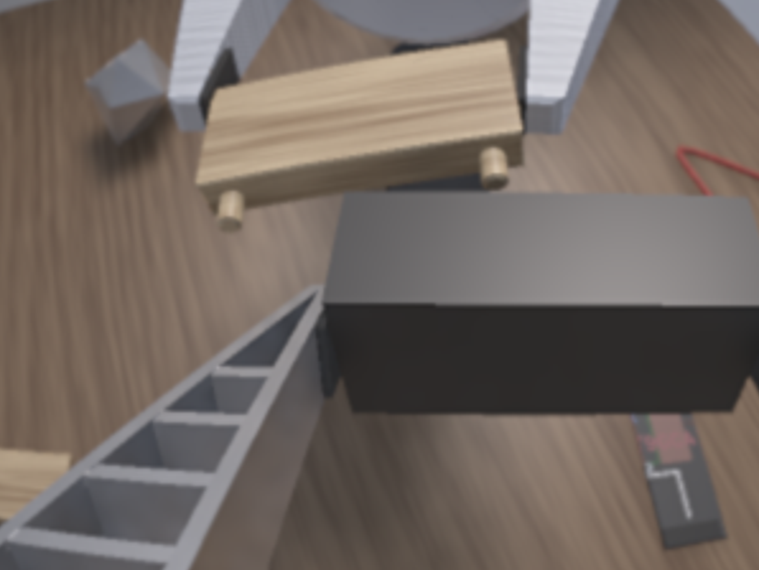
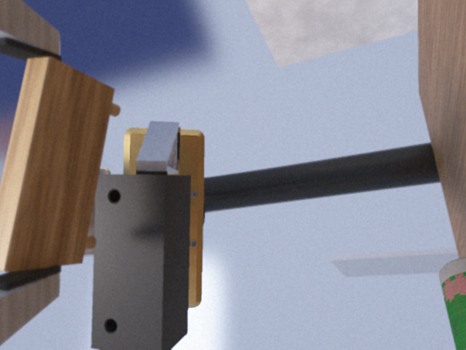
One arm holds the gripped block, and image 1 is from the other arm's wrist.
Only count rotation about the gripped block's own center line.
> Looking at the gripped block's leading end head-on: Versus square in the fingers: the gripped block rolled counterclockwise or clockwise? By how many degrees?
Counterclockwise, 5°
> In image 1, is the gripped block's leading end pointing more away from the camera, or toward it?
Toward
